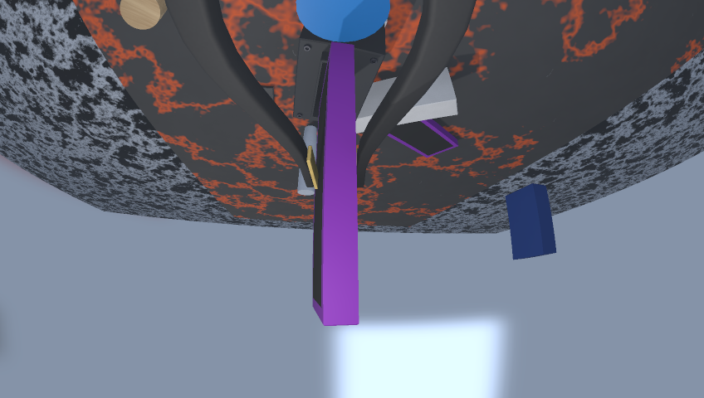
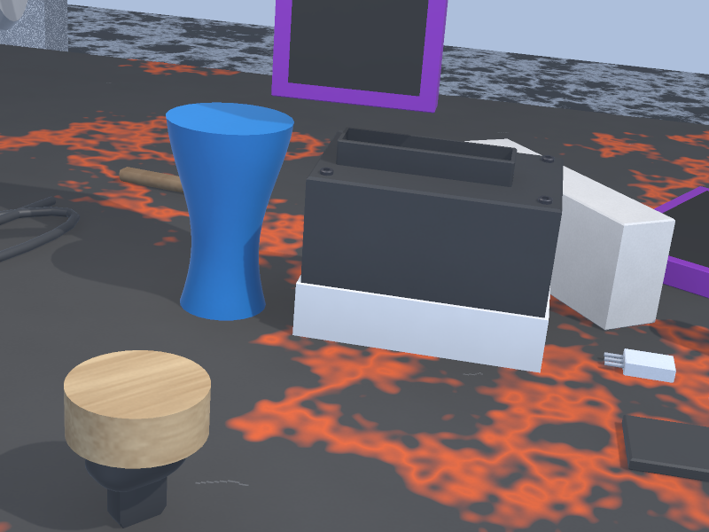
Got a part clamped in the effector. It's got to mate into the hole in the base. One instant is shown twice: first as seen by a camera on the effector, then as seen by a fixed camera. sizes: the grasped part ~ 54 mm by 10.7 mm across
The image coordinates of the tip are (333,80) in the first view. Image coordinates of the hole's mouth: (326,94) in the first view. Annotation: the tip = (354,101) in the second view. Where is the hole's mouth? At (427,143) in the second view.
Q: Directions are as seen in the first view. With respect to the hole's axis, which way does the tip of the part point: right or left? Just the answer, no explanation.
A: left
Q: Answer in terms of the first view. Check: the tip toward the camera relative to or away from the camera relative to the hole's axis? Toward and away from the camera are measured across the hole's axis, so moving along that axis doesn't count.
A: toward
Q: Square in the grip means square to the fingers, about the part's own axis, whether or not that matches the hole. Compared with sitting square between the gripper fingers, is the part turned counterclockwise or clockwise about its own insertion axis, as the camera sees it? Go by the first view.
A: Clockwise
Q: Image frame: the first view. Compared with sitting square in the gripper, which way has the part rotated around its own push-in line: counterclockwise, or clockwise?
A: It has rotated clockwise, by 11.8 degrees.
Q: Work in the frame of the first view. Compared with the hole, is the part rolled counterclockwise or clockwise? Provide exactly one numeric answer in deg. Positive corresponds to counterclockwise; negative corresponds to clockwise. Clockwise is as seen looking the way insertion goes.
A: 1.1
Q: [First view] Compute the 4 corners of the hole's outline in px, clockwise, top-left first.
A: (322,62), (343,66), (328,119), (312,116)
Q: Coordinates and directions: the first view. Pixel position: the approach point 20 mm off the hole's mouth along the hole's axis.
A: (322,118)
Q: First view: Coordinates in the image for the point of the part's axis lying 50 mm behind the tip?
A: (331,160)
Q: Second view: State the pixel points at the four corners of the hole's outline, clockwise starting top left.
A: (348,128), (512,148), (511,160), (341,139)
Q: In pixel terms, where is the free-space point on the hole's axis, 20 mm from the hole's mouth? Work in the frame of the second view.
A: (433,85)
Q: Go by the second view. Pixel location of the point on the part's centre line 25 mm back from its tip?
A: (360,24)
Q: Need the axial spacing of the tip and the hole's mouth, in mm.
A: 10.8 mm
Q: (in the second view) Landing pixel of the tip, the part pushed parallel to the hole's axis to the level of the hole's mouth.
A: (352,132)
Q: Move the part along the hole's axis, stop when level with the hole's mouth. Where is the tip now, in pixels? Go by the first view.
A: (335,67)
